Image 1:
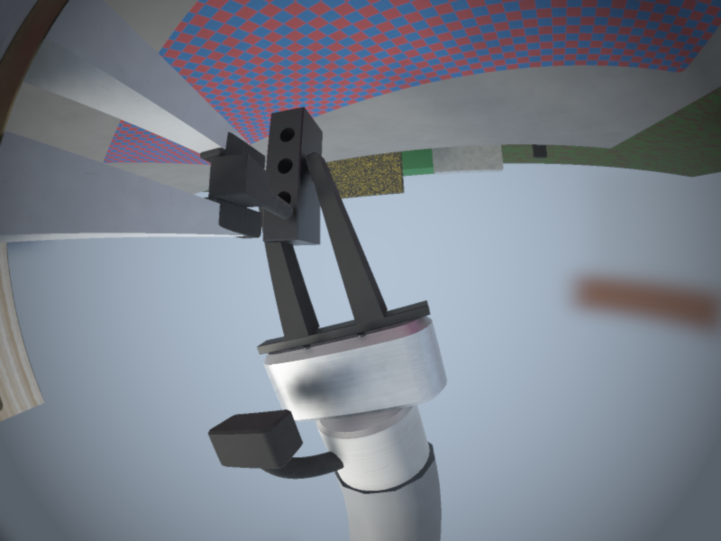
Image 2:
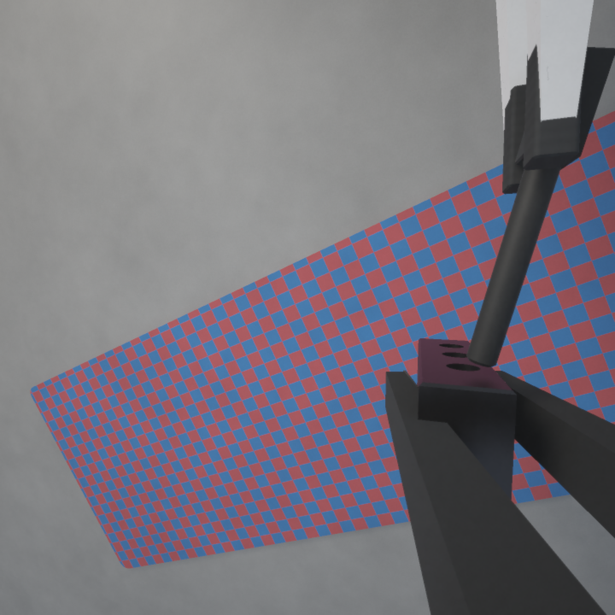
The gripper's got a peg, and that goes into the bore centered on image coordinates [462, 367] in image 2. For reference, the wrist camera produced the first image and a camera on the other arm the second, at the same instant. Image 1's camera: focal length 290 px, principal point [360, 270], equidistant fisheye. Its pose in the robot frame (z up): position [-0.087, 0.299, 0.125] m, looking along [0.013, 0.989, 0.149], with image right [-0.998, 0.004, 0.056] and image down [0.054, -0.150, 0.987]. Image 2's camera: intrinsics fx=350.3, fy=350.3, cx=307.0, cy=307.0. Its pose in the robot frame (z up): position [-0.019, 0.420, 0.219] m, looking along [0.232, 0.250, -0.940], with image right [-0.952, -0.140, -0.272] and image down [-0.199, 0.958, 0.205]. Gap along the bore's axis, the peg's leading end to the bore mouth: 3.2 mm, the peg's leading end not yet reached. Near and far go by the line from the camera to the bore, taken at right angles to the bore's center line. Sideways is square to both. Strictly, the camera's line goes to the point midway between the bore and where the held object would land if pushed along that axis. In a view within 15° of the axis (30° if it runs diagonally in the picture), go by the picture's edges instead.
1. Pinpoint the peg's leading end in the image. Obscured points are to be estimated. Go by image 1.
[286, 211]
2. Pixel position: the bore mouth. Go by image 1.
[283, 199]
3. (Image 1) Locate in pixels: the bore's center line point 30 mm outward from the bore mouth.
[256, 186]
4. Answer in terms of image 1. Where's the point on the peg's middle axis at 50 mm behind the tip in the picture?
[258, 194]
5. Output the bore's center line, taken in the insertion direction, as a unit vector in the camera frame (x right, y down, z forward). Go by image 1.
[0.18, -0.01, 0.98]
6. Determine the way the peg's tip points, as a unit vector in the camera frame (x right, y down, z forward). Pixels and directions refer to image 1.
[-0.04, -0.07, 1.00]
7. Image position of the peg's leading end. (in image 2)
[480, 363]
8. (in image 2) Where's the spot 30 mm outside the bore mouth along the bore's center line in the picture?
[466, 270]
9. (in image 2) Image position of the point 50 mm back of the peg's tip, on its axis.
[537, 185]
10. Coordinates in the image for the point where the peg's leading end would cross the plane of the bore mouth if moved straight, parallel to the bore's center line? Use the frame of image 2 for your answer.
[479, 374]
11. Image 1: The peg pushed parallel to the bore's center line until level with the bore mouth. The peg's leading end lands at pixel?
[288, 212]
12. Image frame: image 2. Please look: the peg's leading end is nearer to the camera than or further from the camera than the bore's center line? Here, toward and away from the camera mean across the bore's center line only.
nearer
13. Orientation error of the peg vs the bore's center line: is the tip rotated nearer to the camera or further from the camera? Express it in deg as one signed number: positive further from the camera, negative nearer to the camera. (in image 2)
1
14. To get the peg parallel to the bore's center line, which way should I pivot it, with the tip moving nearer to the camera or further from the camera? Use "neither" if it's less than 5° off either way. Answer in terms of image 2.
neither
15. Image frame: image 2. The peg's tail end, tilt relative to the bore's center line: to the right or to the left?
right
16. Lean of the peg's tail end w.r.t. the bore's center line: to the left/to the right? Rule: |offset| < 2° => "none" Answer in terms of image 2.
right
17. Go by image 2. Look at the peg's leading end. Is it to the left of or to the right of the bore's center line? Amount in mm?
right, 5 mm
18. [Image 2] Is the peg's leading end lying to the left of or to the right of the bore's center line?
right
